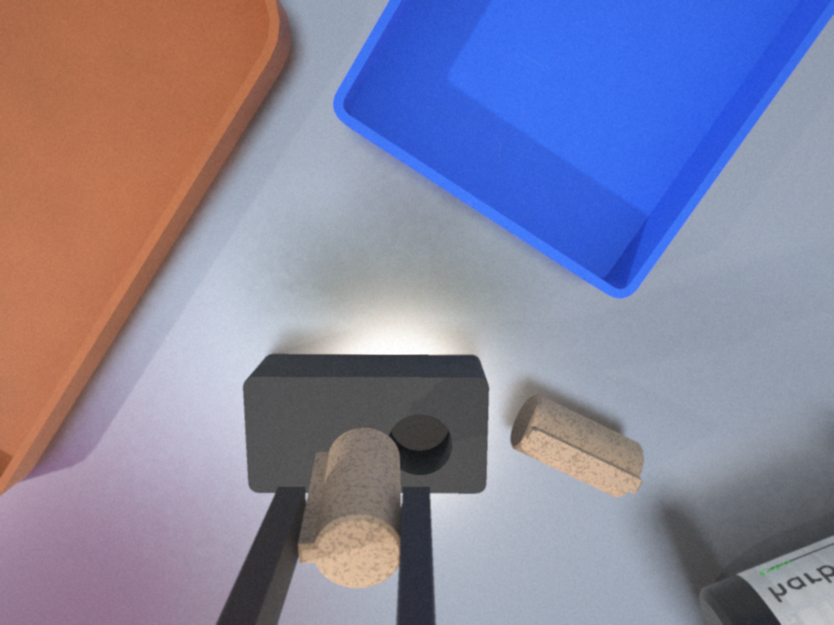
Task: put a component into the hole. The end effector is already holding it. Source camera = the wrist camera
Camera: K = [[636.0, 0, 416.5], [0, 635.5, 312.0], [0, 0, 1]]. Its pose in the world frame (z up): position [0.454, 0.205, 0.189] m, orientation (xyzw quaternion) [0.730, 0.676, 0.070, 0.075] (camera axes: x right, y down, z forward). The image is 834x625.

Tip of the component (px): (364, 457)
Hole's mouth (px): (419, 445)
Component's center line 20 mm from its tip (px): (361, 506)
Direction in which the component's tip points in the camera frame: [-0.04, -0.33, 0.94]
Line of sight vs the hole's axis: 23.6°
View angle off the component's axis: 31.9°
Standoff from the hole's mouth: 15.3 mm
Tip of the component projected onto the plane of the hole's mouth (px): (368, 434)
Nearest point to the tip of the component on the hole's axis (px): (420, 469)
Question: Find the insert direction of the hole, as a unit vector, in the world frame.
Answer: [0.00, 0.00, -1.00]
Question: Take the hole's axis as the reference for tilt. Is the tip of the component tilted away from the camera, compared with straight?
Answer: No
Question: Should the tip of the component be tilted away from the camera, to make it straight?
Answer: Yes
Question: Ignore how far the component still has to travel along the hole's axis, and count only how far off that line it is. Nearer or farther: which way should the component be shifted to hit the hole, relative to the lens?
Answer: Farther
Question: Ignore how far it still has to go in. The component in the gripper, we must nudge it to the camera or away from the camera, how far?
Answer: Away from the camera, 2.0 mm.
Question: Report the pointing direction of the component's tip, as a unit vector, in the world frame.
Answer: [-0.13, -0.04, -0.99]
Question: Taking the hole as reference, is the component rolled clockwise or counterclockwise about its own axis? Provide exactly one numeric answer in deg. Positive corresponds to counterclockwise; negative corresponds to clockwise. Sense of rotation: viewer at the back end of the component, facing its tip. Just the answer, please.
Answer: +0.2
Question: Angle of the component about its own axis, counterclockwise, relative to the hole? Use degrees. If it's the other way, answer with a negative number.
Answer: +0.2
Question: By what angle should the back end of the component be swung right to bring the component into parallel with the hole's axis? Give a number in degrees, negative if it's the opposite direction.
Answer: -3.2
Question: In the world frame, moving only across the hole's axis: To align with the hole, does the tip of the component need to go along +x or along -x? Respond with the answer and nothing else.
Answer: +x
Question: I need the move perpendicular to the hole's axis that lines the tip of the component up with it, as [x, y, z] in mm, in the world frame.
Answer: [4.4, 13.9, 0.0]
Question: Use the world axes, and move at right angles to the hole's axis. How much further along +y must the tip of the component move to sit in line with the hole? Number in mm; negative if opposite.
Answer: +13.9
